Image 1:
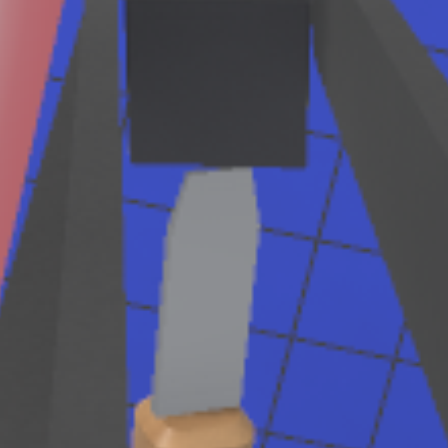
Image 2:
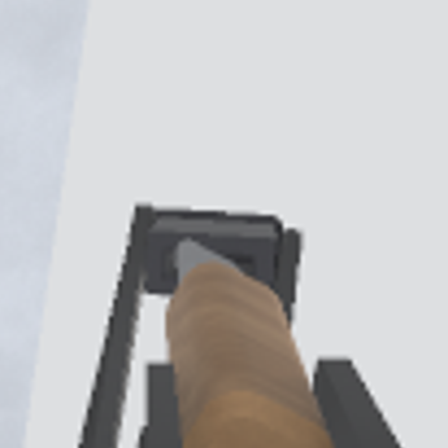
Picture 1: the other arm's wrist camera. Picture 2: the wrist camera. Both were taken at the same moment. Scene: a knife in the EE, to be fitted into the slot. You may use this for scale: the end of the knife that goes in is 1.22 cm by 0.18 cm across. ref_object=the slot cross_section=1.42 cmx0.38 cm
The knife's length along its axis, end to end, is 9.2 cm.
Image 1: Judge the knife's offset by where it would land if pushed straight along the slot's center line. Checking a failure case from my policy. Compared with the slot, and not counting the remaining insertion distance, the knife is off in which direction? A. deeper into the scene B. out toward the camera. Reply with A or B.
A
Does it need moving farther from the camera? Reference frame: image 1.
No.
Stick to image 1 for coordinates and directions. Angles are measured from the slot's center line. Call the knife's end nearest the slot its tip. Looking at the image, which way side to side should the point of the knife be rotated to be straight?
Left
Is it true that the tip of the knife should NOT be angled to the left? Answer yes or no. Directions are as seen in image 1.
no
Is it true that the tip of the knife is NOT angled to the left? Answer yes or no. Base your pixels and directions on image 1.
yes
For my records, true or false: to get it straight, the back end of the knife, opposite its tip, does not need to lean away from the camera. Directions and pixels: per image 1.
False
